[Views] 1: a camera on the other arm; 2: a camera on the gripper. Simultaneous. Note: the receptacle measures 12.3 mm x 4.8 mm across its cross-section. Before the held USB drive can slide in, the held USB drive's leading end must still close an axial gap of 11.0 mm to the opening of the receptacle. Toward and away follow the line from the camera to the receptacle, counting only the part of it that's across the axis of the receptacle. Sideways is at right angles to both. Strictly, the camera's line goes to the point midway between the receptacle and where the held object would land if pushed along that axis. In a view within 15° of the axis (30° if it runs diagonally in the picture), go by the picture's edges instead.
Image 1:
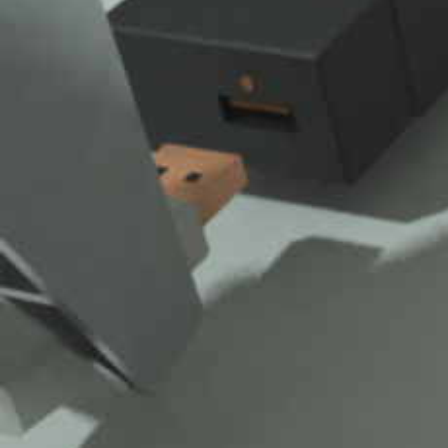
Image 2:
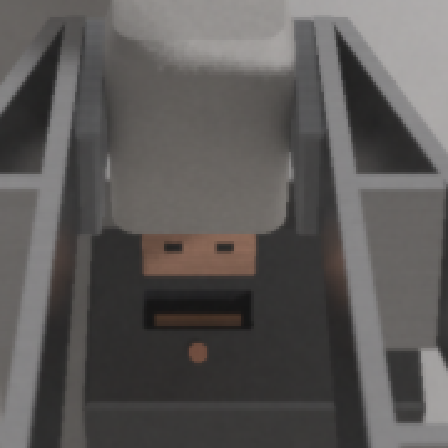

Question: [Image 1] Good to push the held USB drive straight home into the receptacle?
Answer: Yes. It's lined up and straight, so guide it straight in.
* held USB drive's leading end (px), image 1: (207, 162)
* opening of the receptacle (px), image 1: (257, 114)
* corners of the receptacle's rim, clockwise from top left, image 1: (216, 94), (291, 105), (299, 134), (224, 122)
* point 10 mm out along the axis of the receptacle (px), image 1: (212, 157)
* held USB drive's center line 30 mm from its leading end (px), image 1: (49, 313)
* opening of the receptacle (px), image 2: (198, 309)
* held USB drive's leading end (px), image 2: (199, 256)
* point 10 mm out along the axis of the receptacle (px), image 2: (198, 262)
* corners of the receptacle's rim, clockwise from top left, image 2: (143, 289), (252, 289), (253, 329), (142, 329)
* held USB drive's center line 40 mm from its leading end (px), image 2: (199, 30)
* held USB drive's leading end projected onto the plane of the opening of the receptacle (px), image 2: (199, 308)
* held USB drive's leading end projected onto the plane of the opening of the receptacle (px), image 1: (257, 114)
